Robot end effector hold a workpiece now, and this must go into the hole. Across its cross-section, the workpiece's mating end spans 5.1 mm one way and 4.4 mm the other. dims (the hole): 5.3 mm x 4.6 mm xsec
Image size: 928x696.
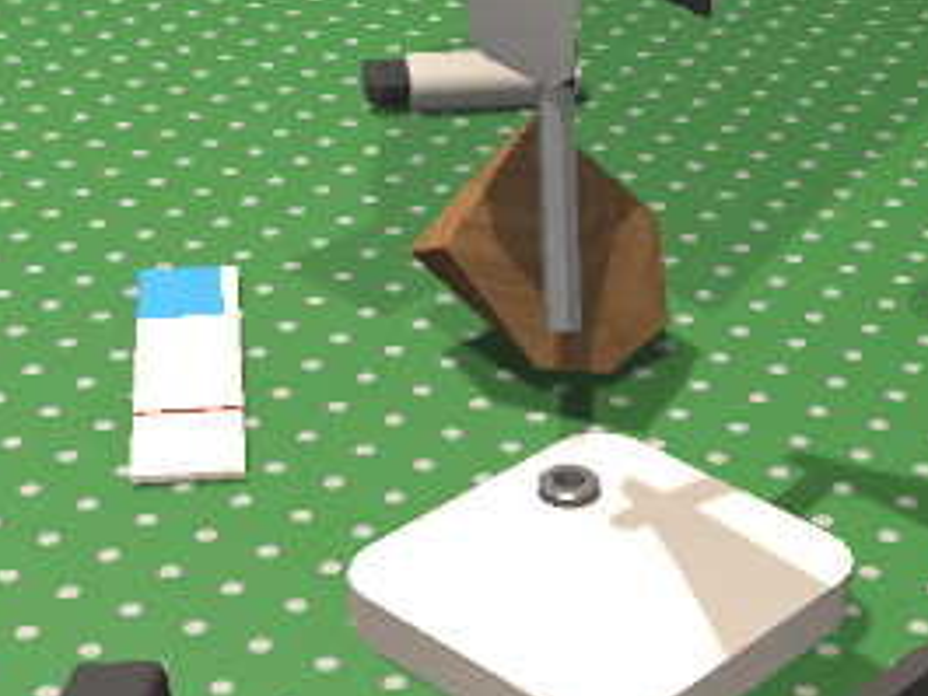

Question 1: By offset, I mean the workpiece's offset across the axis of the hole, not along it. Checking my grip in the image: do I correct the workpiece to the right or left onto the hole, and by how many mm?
Right, 1.1 mm
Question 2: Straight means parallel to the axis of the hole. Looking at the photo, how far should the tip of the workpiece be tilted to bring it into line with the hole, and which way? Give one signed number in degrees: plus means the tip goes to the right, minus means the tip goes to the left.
-3°
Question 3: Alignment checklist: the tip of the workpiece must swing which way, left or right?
left
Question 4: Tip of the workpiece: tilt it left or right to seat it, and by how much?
Left by 3°
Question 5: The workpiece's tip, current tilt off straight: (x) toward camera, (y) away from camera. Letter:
x
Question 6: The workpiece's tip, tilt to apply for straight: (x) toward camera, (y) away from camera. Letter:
y
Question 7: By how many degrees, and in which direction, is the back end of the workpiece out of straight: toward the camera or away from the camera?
27°, away from the camera
